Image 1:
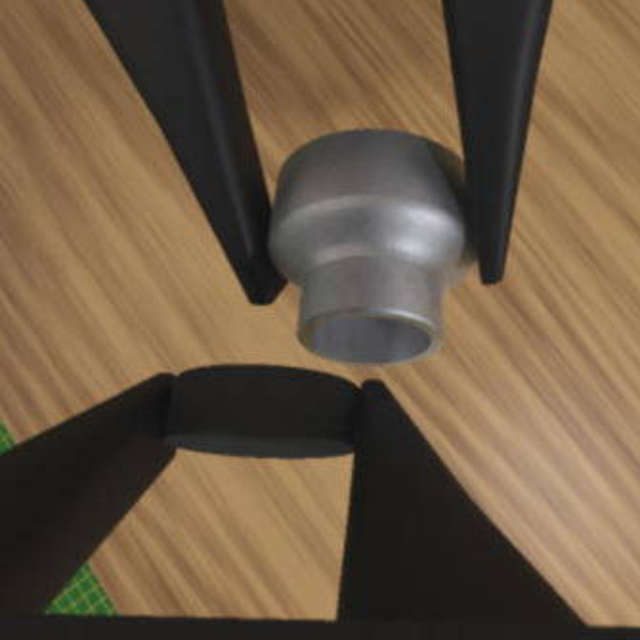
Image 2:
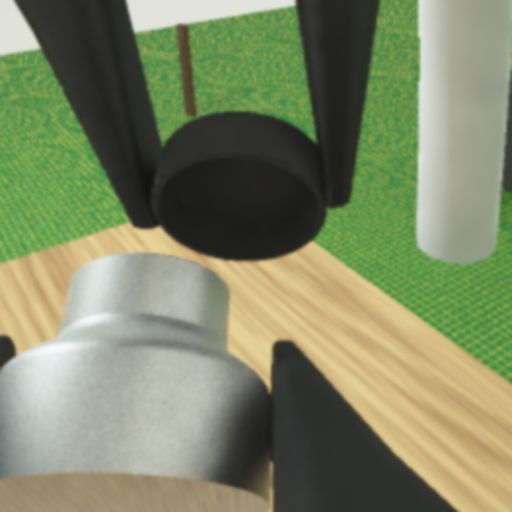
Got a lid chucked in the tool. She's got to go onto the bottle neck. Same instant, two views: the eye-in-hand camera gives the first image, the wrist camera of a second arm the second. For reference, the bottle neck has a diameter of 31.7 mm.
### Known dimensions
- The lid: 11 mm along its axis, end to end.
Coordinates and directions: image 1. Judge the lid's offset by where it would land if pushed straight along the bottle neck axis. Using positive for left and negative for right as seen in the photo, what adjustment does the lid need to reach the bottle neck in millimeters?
-20 mm
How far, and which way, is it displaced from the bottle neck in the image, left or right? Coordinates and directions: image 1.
20 mm left
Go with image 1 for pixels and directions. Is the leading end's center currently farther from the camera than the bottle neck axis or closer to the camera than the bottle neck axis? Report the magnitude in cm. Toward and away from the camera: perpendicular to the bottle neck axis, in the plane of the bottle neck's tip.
closer, 0.4 cm
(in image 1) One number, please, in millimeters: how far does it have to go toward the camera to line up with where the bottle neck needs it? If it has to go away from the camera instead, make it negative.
-4 mm
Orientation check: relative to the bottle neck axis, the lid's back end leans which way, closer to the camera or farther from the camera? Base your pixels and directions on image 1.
farther
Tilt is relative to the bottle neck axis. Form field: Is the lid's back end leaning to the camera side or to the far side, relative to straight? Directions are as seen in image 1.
The back end leans 6.1° to the far side.
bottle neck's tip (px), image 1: [370, 341]
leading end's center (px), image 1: [269, 386]
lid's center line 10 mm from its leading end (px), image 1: [263, 440]
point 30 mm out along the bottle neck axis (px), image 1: [364, 495]
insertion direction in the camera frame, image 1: [0.01, -0.81, 0.58]
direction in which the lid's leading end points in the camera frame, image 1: [0.02, -0.87, 0.49]
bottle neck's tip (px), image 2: [152, 289]
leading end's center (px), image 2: [239, 212]
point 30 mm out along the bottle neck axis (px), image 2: [168, 169]
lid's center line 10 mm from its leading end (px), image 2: [242, 175]
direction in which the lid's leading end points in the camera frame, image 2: [-0.03, 0.71, -0.71]
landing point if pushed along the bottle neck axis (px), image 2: [236, 266]
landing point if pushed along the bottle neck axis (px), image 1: [276, 328]
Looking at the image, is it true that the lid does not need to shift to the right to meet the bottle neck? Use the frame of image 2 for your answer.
Yes
